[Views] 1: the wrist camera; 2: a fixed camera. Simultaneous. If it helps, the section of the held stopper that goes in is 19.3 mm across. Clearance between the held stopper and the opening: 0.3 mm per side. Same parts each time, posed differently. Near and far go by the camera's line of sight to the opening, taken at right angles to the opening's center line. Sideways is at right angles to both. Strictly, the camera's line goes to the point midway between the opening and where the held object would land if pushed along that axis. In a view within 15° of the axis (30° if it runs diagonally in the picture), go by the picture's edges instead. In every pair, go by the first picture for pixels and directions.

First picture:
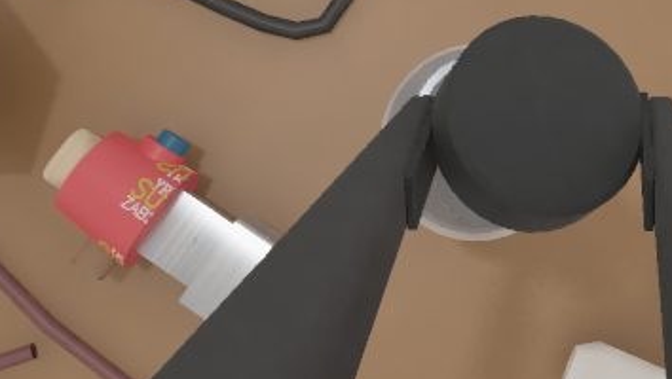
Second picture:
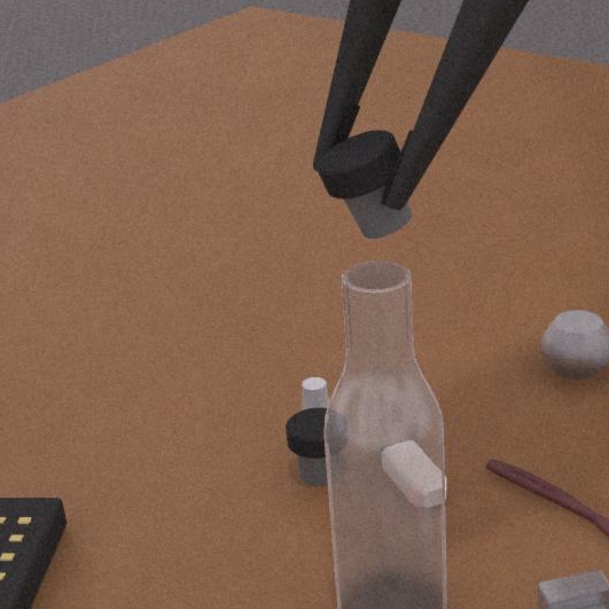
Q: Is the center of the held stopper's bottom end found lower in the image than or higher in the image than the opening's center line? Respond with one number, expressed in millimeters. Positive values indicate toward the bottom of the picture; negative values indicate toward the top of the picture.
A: 8.0
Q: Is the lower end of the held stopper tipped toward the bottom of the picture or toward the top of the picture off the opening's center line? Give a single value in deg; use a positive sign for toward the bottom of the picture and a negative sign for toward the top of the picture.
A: 14
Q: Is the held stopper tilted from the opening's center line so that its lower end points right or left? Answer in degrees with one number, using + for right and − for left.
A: -14
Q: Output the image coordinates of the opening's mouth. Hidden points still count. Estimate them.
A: (481, 122)
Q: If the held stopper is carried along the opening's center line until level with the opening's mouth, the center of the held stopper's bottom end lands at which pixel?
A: (489, 171)

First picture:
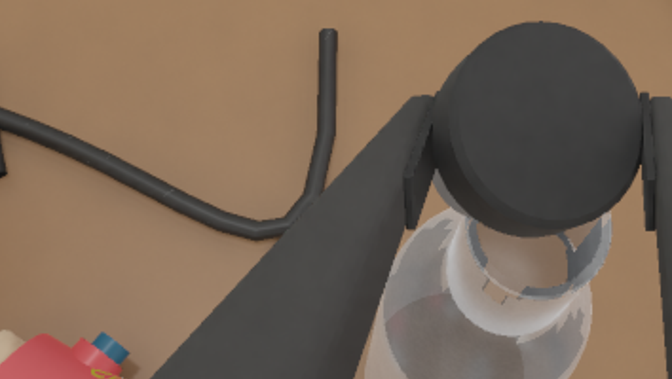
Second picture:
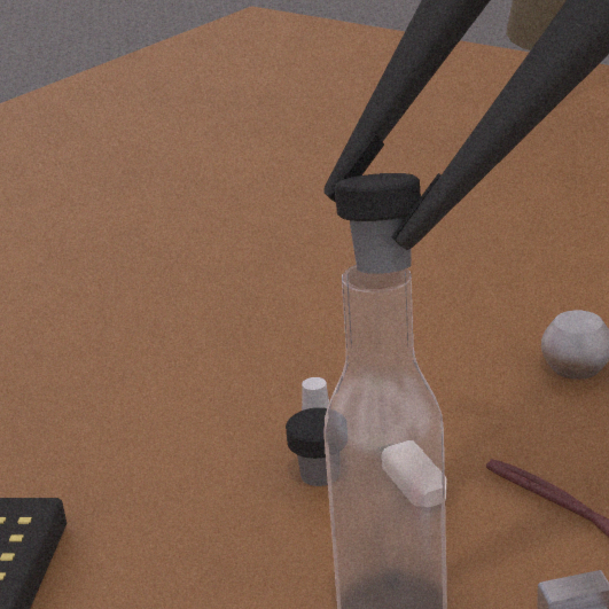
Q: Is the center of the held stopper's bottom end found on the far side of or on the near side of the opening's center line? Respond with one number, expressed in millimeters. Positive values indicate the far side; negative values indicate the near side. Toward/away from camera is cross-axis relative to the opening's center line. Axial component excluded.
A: 1.7
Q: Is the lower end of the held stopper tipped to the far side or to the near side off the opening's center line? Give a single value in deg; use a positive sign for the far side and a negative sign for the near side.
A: 3
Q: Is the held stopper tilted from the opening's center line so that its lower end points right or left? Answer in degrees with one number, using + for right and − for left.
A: -13
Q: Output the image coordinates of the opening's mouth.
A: (540, 222)
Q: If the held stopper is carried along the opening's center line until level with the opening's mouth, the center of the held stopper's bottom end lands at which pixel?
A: (478, 179)

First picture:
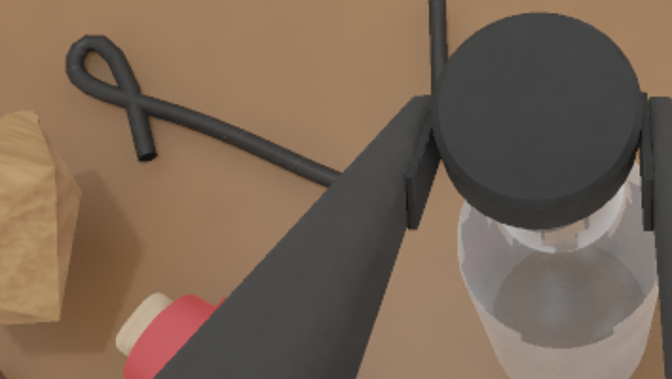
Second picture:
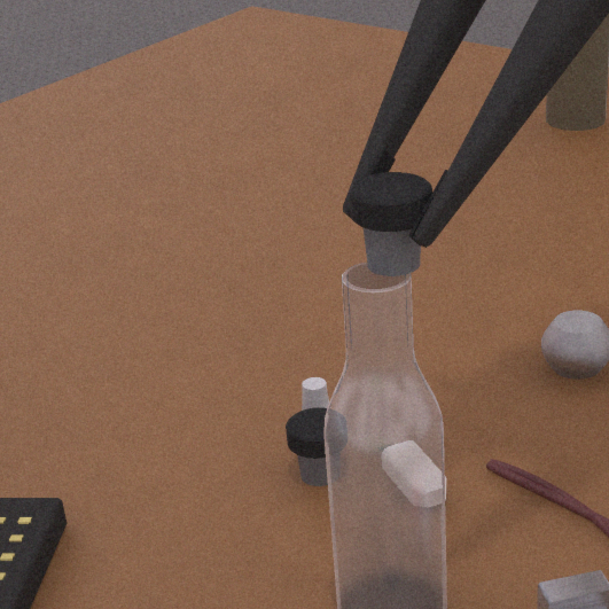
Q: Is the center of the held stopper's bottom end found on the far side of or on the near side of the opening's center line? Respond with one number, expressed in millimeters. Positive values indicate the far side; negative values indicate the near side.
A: -7.3
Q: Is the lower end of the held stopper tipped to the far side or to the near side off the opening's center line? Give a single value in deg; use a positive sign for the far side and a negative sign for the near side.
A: 1
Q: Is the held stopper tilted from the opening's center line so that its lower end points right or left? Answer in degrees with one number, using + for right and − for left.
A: -1
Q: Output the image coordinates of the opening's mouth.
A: (552, 130)
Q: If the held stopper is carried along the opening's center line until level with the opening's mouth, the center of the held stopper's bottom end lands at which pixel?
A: (543, 176)
